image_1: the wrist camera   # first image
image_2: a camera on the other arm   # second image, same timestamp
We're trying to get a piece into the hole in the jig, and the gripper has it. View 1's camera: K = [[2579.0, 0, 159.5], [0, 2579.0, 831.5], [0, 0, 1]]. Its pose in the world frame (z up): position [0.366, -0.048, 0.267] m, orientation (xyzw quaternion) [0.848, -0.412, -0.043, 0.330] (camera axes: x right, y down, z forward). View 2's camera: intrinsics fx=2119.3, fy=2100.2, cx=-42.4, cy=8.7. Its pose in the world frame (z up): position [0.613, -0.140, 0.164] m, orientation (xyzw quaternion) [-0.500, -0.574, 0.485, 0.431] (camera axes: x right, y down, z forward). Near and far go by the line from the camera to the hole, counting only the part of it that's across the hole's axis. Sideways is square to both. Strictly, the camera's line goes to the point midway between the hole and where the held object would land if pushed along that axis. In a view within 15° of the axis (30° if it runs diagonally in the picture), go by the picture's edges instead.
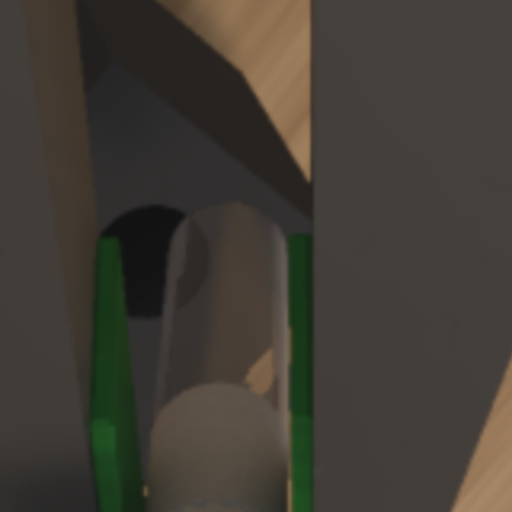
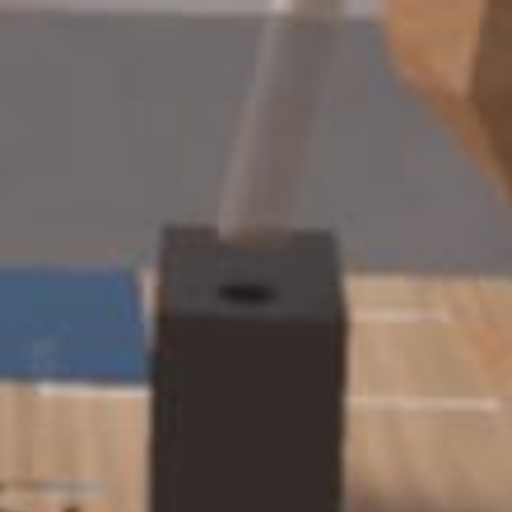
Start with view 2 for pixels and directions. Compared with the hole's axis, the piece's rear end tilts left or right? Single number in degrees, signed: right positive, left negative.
11

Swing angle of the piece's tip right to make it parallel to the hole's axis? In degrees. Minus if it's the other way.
11

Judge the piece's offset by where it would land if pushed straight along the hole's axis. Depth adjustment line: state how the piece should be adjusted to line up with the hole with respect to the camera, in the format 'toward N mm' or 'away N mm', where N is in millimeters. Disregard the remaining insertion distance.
away 6.2 mm

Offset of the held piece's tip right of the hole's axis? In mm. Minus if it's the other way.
-0.2

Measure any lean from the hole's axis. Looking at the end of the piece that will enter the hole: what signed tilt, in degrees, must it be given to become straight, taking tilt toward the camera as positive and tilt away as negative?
-8°

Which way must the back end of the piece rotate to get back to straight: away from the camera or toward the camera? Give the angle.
Toward the camera, 8°
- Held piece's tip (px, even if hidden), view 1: (228, 253)
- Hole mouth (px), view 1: (150, 263)
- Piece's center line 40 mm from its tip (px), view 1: (216, 499)
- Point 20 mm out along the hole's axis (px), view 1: (202, 376)
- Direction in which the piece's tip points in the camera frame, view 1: [0.04, -0.58, 0.81]
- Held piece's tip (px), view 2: (249, 244)
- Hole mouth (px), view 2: (249, 293)
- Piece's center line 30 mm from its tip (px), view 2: (301, 32)
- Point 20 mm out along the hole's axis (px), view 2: (254, 155)
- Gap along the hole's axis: 8.8 mm
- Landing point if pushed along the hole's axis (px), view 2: (247, 306)
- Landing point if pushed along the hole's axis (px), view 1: (203, 206)
